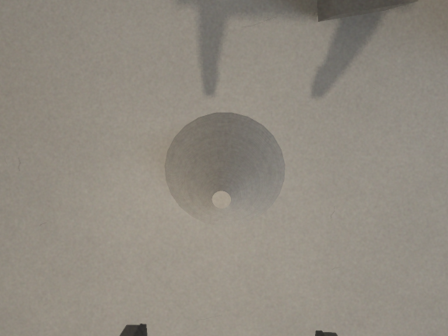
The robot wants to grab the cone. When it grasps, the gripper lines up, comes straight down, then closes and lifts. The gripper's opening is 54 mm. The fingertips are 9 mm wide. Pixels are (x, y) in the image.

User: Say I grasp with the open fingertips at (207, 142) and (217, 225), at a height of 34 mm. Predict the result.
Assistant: It slips out of the fingers as they lift.
